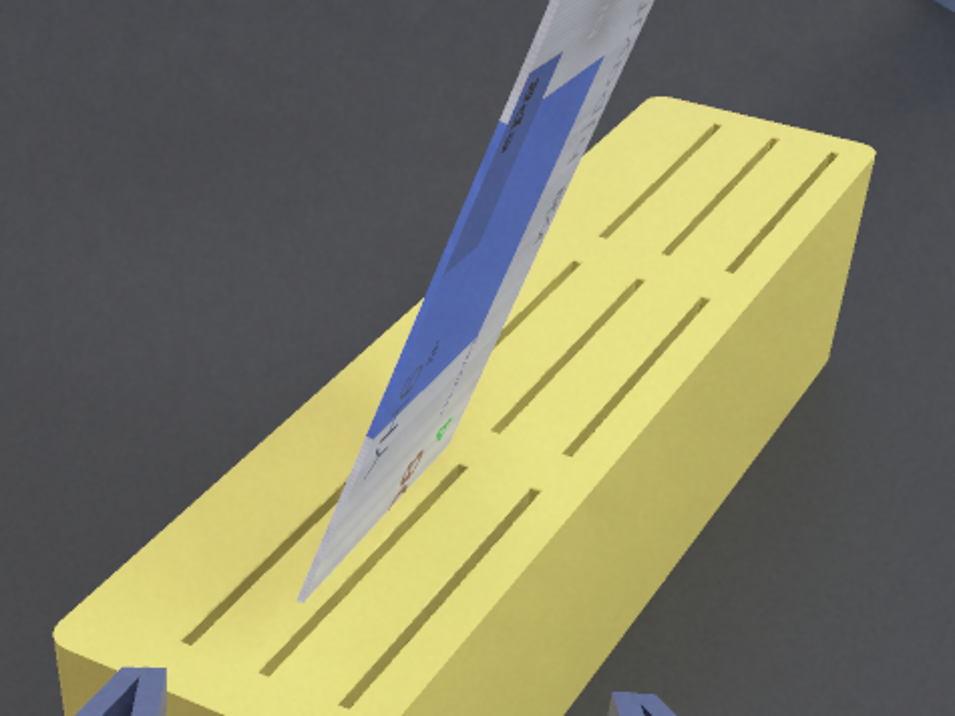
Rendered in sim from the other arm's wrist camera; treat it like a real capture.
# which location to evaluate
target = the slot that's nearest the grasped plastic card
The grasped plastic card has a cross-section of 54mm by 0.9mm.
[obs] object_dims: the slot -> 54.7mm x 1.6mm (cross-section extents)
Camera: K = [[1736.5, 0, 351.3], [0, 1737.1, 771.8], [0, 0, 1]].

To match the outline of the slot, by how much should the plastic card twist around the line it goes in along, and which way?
Clockwise, 6°.
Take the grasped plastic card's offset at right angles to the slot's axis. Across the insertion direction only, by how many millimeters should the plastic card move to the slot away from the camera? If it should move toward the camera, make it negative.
-1 mm
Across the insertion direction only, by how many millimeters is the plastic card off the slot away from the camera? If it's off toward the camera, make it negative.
+1 mm
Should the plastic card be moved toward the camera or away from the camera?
toward the camera
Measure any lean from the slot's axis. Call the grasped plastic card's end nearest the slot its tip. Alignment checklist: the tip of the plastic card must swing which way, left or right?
right
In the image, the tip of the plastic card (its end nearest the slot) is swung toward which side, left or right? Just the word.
left
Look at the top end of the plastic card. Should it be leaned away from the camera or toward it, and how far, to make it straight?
Toward the camera, 3 degrees
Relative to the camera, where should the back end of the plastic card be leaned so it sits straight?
Toward the camera
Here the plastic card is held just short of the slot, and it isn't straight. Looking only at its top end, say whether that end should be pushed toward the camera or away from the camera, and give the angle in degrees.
Toward the camera, 3°
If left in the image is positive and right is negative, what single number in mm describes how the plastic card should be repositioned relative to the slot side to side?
+1 mm
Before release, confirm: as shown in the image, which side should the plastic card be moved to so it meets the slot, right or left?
Left
